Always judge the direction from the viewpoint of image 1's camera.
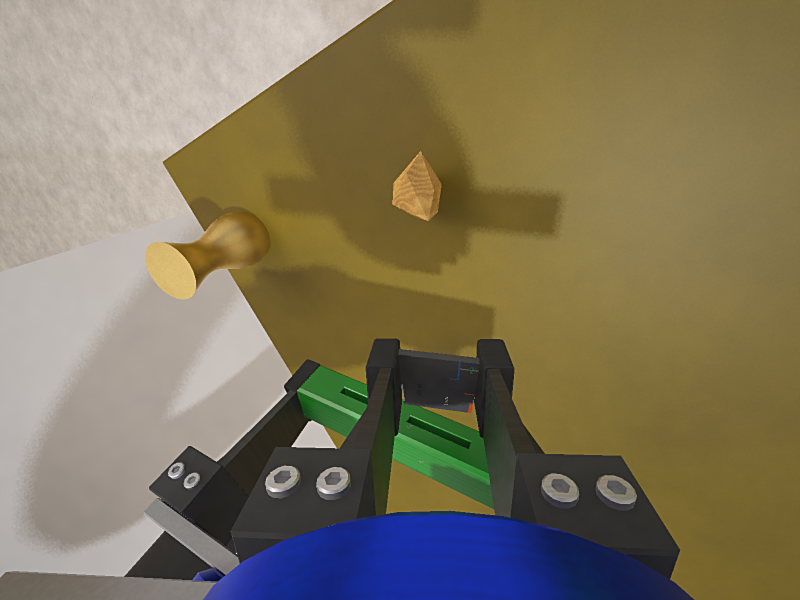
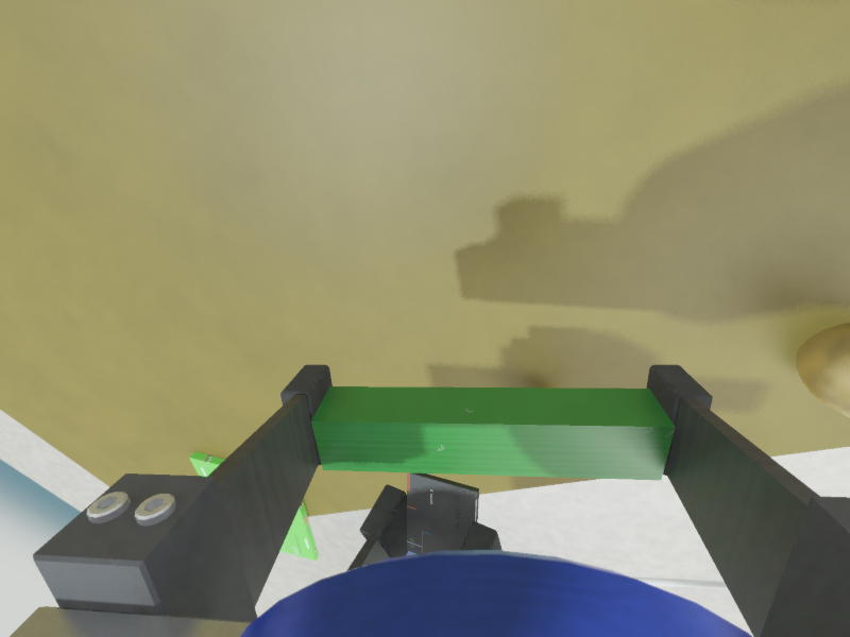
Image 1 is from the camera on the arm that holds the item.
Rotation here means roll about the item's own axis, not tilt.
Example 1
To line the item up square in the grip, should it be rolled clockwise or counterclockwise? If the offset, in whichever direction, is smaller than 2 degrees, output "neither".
Counterclockwise
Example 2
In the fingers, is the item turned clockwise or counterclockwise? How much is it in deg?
Clockwise, 7 degrees
